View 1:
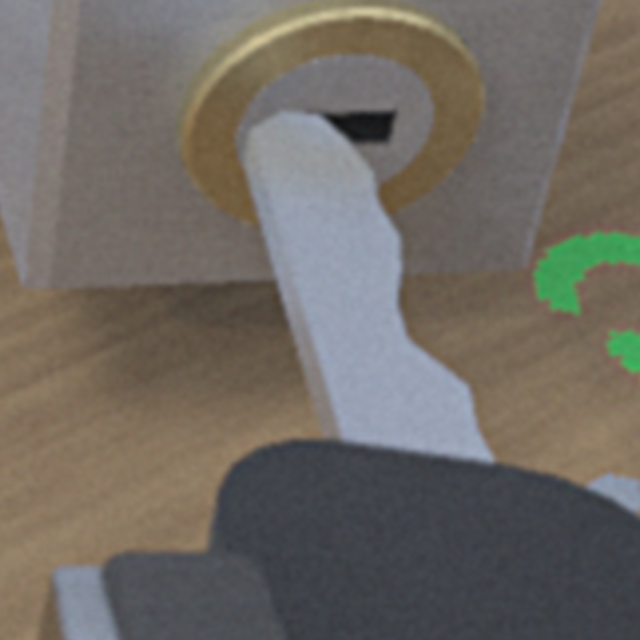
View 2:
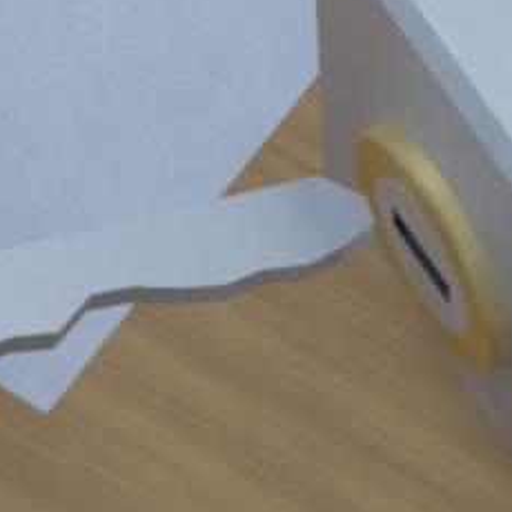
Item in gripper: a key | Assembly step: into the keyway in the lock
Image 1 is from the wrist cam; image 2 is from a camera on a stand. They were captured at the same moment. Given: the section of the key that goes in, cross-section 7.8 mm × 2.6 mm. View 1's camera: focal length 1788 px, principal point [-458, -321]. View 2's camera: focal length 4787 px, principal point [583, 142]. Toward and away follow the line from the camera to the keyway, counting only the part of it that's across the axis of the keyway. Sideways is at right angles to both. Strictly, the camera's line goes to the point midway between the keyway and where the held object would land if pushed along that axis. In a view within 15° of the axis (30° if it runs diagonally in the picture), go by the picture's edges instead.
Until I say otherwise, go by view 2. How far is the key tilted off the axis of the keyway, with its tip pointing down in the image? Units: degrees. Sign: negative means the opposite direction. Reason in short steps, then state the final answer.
Tip at [367, 217]
20 mm back along its center line: [123, 276]
If it were straight, that would be at [142, 336]
The difference has a component of 61.7 px up in the image
At about 13.13 px/mm, that's 61.7 / 13.13 = 4.7 mm
Its back end leans asin(4.7 / 20) = 14° that way, so its tip points down in the image
=> 14
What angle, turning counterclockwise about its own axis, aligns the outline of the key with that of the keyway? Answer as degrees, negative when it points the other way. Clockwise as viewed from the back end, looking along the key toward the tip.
3
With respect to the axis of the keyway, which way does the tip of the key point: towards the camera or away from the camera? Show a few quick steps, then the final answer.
If it were straight, the key would be seen about 76° from end-on
It's seen about 73° from end-on
Its back end leans 76 - 73 = 3° towards the camera, so its tip points away from the camera
=> away
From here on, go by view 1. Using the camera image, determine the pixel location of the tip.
[297, 129]
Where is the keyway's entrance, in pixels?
[334, 128]
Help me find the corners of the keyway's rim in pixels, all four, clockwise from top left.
[278, 114], [397, 108], [390, 143], [272, 148]
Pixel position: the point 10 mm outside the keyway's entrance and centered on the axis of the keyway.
[392, 232]
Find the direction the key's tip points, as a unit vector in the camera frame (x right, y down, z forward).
[0.19, -0.33, 0.92]
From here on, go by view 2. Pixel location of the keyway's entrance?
[421, 255]
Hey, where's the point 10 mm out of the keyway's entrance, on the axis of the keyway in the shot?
[310, 314]
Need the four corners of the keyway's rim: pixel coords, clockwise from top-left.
[393, 205], [449, 286], [449, 306], [393, 225]
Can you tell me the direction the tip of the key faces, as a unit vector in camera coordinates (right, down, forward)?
[0.92, -0.22, 0.34]
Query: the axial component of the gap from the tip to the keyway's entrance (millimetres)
2.5 mm
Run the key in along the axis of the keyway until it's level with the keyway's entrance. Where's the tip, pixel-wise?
[395, 203]
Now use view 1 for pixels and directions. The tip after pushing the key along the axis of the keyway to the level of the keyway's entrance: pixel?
[284, 104]
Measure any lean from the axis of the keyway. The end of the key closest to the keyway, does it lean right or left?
It leans right.
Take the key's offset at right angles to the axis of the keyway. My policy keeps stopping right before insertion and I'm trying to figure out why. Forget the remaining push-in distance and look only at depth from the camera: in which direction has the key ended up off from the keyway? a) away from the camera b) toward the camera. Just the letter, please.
b
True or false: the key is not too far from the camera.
True
